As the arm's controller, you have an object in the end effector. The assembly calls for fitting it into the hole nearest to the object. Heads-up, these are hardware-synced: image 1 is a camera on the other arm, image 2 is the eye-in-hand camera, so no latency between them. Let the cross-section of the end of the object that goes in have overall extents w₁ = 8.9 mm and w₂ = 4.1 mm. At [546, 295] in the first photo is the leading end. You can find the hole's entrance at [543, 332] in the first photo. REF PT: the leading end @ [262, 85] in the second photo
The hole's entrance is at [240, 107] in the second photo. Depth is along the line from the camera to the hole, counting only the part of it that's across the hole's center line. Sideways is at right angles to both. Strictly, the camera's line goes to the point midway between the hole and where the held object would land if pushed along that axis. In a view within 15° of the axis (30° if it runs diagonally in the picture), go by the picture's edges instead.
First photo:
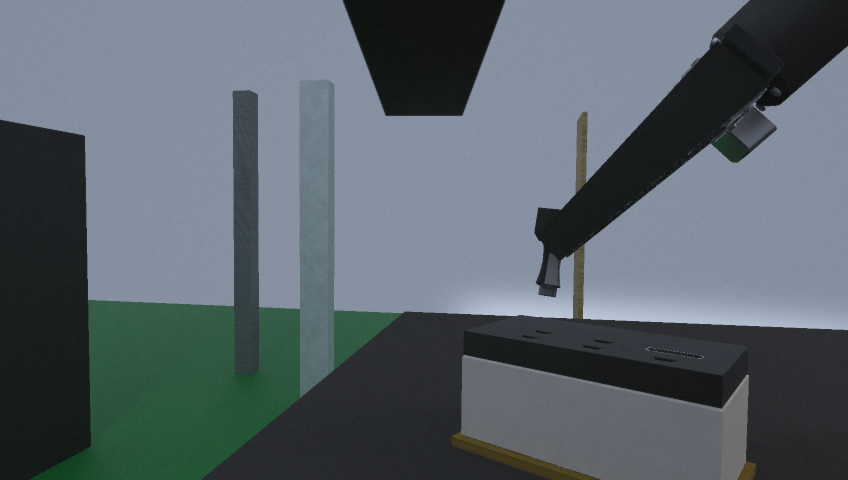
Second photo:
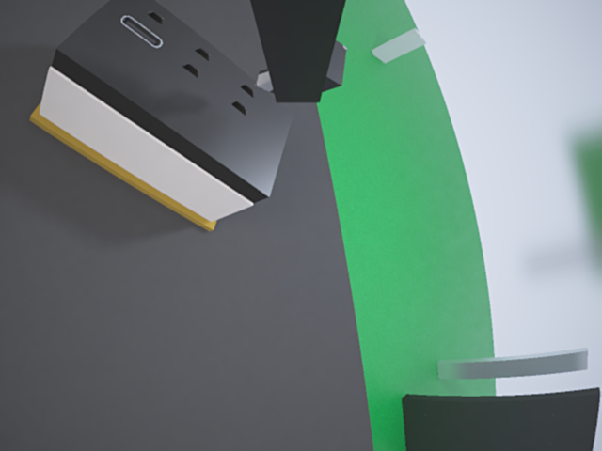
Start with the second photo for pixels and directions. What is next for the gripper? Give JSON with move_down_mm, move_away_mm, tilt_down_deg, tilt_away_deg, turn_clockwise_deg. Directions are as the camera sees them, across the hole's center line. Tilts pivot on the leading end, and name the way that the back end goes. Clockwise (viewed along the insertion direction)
{"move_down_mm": 2.2, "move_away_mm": -0.3, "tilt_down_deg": -5, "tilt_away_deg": 15, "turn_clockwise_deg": 18}

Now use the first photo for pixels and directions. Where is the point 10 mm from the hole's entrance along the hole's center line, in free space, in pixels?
[543, 312]

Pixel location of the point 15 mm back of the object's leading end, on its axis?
[550, 266]

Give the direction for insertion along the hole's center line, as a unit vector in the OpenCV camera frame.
[-0.01, 1.00, 0.05]

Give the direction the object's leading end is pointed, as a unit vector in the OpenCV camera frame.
[-0.19, 0.97, -0.17]

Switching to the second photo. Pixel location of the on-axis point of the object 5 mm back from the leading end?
[268, 82]

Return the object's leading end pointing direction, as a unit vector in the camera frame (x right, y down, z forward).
[-0.63, -0.04, 0.77]

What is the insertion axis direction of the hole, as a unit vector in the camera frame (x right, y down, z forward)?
[-0.72, 0.21, 0.67]

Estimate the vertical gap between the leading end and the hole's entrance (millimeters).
19

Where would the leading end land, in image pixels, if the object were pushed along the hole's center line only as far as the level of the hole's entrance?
[237, 103]

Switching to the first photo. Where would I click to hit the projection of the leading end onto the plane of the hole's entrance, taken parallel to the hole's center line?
[545, 333]

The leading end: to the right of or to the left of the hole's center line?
right

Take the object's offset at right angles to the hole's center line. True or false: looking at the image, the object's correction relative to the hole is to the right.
False
